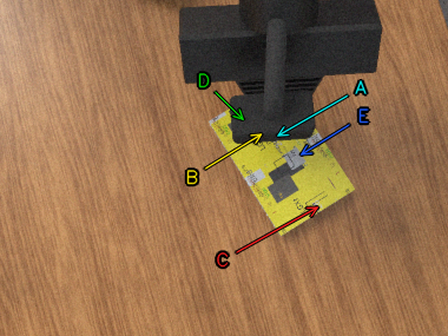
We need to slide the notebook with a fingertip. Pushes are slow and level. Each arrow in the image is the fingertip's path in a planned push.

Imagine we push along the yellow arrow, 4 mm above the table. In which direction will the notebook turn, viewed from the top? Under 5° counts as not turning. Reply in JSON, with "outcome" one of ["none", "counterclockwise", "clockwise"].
{"outcome": "clockwise"}
